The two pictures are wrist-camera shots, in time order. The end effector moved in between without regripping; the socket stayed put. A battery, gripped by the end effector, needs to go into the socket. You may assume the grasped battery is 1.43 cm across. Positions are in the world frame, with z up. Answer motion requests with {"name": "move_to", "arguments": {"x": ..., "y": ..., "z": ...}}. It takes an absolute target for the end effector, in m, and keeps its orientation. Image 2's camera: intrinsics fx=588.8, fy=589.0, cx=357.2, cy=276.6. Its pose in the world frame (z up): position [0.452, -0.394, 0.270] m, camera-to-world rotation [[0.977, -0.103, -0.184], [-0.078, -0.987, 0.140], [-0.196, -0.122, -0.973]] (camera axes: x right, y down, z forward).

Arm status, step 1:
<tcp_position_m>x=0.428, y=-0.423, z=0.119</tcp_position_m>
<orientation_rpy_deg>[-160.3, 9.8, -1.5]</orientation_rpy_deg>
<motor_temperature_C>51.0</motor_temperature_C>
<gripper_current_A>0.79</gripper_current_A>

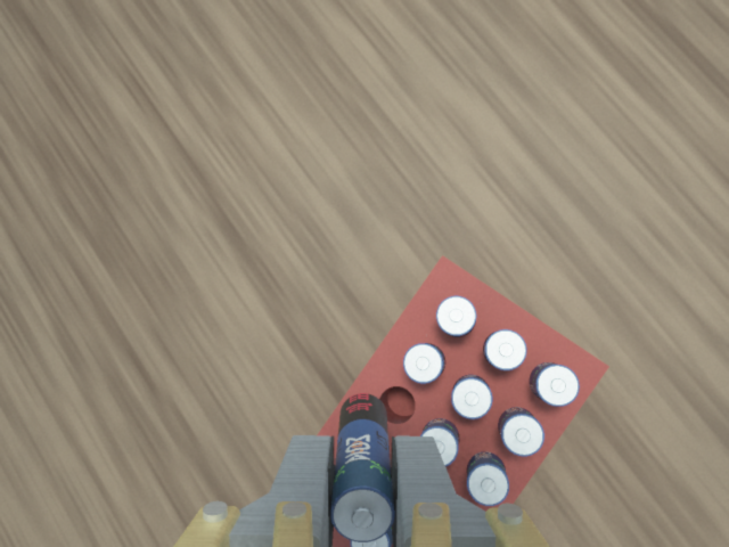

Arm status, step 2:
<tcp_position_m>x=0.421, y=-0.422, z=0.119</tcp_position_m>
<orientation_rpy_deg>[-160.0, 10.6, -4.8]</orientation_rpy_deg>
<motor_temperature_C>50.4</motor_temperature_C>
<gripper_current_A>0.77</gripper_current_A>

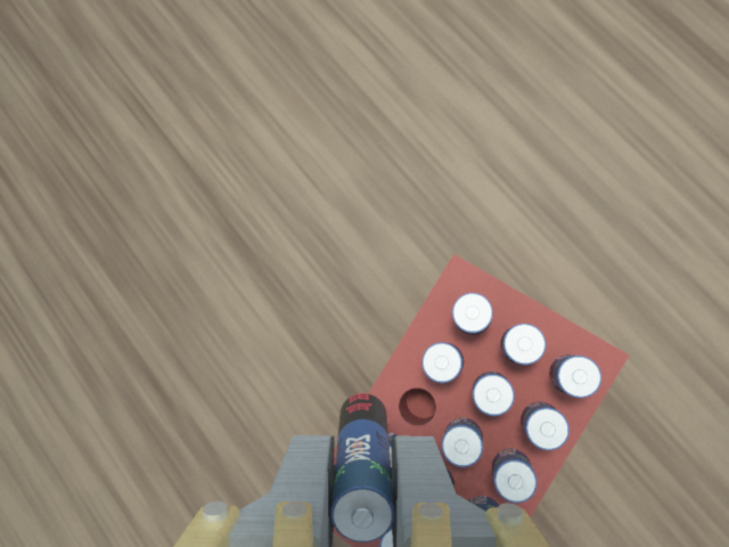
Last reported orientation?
[-160.0, 10.6, -4.8]
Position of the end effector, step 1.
x=0.428, y=-0.423, z=0.119
